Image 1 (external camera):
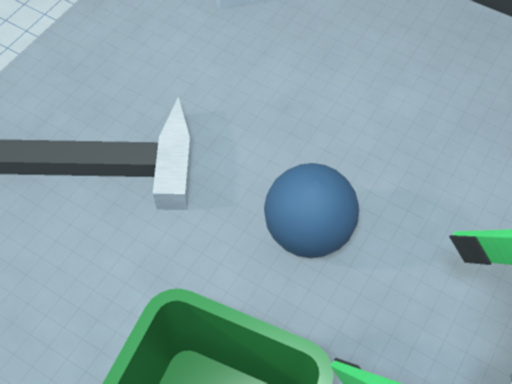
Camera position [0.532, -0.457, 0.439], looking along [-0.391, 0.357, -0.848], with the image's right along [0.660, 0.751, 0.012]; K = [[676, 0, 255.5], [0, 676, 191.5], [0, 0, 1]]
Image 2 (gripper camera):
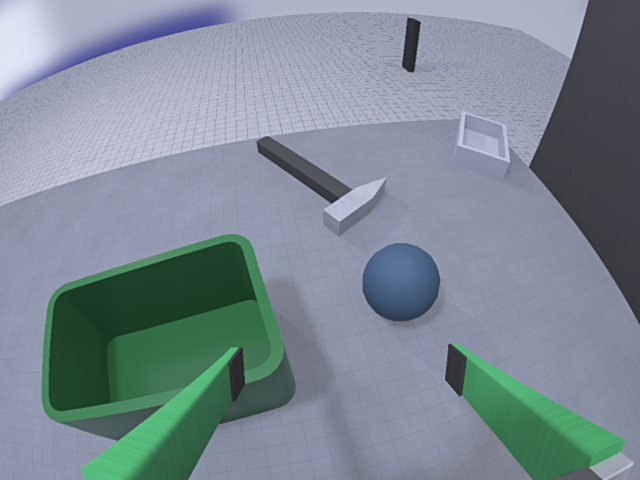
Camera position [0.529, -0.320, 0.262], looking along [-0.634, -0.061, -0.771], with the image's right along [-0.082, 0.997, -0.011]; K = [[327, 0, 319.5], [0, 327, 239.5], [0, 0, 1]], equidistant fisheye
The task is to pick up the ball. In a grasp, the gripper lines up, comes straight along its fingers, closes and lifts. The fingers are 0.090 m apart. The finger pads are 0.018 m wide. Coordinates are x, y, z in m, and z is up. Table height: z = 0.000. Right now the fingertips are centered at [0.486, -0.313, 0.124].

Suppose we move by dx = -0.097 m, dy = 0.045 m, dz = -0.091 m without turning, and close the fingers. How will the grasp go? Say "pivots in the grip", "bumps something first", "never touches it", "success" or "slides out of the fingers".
success

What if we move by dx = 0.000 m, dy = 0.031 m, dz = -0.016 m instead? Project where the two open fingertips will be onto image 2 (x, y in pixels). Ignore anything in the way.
[315, 382] and [490, 370]

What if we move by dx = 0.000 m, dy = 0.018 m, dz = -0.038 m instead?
[291, 390] and [453, 383]
